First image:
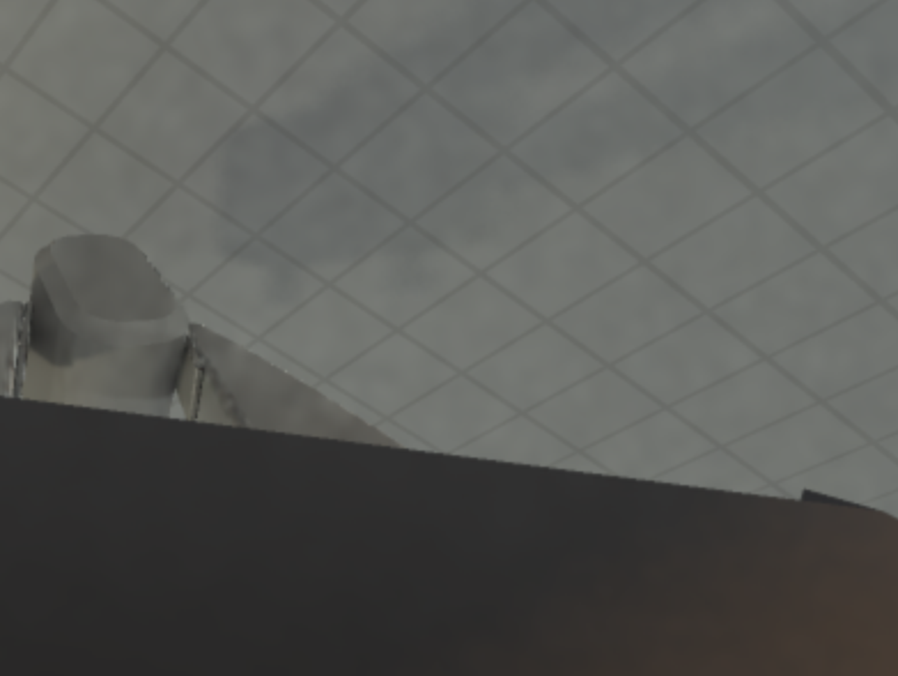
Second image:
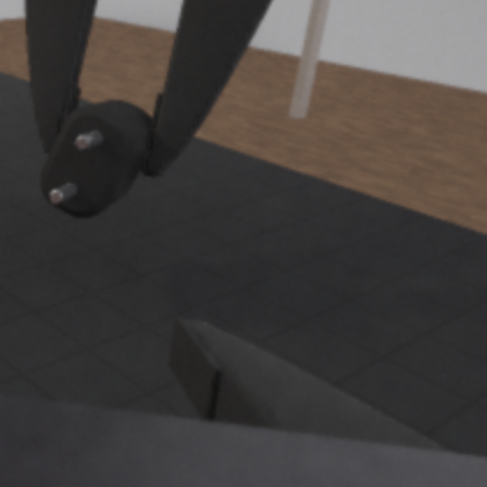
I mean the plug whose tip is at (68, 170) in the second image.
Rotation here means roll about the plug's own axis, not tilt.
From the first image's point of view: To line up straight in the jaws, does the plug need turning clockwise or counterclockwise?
Clockwise

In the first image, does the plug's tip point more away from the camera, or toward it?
Away

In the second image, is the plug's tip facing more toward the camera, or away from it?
Toward
